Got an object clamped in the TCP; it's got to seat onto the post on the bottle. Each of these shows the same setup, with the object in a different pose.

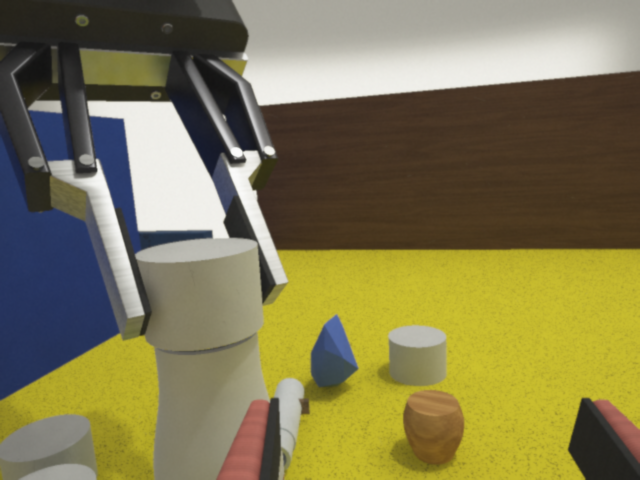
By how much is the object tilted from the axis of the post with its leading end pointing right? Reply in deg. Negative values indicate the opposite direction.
0

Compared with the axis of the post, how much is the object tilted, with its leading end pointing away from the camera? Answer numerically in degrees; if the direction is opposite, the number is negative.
0

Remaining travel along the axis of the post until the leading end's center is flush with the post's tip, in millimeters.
2 mm

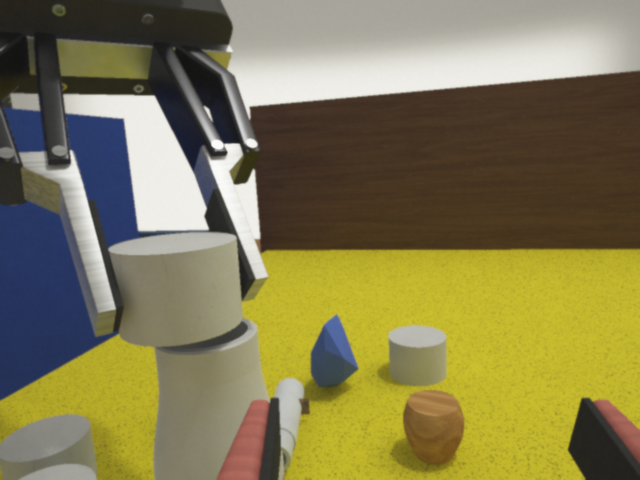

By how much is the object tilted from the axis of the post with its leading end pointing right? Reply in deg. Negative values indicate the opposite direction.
-1

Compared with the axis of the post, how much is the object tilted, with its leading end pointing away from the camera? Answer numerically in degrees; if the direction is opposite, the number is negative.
0

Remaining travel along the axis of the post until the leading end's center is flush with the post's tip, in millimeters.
5 mm

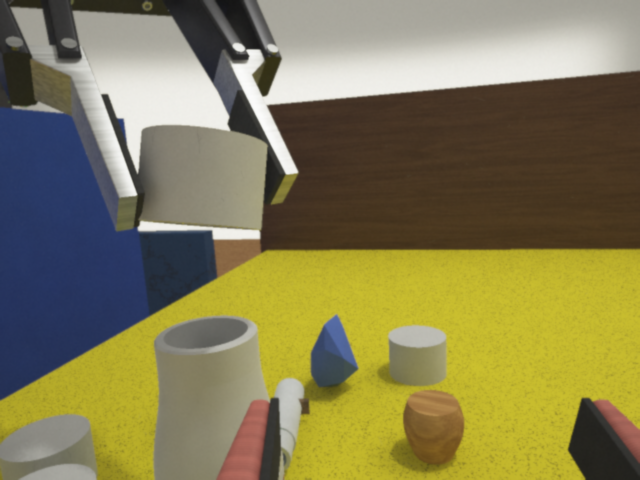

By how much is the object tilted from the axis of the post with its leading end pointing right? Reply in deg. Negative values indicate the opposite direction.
-10

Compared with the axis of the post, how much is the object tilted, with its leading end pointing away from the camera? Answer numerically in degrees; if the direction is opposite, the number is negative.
-8

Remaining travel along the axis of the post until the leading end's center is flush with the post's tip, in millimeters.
39 mm

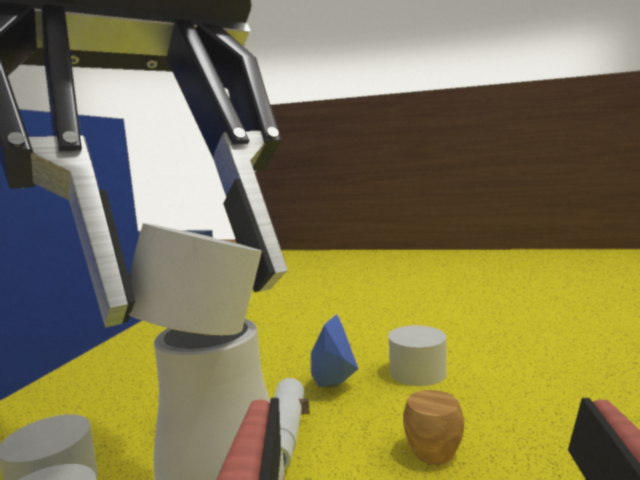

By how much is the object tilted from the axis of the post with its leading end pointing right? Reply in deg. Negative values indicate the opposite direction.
-20

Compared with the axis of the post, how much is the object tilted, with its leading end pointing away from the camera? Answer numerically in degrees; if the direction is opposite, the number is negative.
-6

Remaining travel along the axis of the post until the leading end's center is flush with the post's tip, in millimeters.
7 mm
